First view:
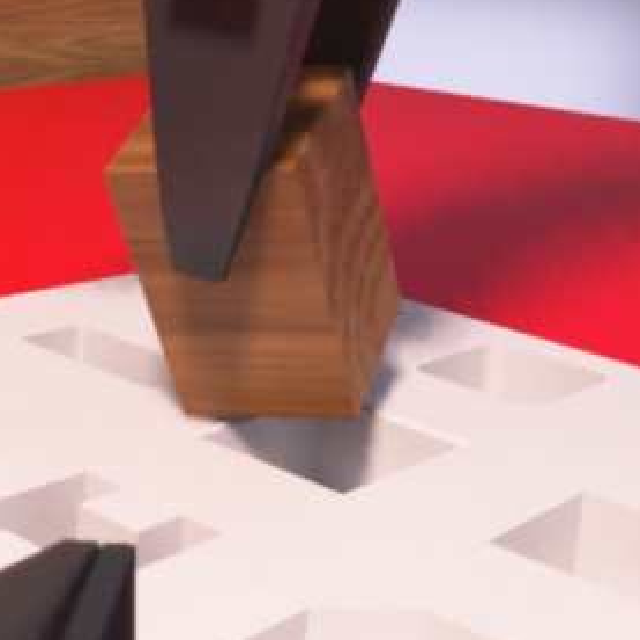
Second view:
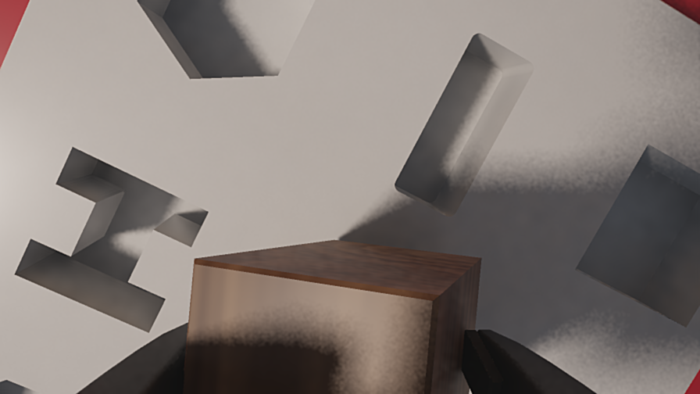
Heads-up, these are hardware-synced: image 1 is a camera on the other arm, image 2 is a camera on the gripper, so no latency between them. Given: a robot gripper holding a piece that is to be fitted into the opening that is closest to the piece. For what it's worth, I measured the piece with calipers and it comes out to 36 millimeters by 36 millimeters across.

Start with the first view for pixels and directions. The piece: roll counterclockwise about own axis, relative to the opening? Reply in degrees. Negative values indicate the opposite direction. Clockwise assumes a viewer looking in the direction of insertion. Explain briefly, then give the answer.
Across its tip, its midline runs from (219, 357) to (377, 361)
Matched to the opening, that would run from (236, 336) to (362, 384)
So it's rolled about 23° counterclockwise
=> +23
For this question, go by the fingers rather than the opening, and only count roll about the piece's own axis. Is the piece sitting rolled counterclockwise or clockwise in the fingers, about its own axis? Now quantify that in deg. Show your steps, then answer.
Across its tip, its midline runs from (219, 357) to (377, 361)
Square in the fingers, that would run from (218, 360) to (378, 358)
So it's rolled about 3° clockwise
=> clockwise, 3°
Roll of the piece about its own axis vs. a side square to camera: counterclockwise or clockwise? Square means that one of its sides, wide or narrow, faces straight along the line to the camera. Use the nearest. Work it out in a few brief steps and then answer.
Across its tip, its midline runs from (219, 357) to (377, 361)
Square to the camera, that would run from (214, 383) to (378, 336)
So it's rolled about 27° clockwise
=> clockwise
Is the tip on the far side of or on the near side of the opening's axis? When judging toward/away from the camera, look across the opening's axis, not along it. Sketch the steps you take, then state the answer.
The first view: tip at (297, 359), opening at (332, 437)
The second view: tip at (398, 322), opening at (344, 348)
Let g be the gap along the axis, d the offset away from the first view's camera, and s the offset to the right in the first view
s ≈ -8.2 mm
In the first view it looks 15.2 mm out along the axis: 0.93 g + 0.36 d + 0.01 s = 15.2
In the second view it looks 13.8 mm across the axis (right is positive): 1.0 d + 0.08 s = 13.8
Solving: g = 10.8 mm, d = 14.5 mm
=> far side
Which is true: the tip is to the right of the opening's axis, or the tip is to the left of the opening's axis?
left
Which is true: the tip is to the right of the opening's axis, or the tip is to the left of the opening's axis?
left
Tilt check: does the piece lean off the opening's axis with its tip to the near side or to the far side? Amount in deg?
far side, 22°
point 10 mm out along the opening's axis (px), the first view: (336, 389)
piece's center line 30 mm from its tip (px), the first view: (264, 241)
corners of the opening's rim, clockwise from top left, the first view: (196, 432), (324, 392), (463, 442), (342, 491)
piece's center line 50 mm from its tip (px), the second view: (316, 389)
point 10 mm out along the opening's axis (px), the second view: (346, 367)
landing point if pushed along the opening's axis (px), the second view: (391, 306)
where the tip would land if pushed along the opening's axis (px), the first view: (293, 409)
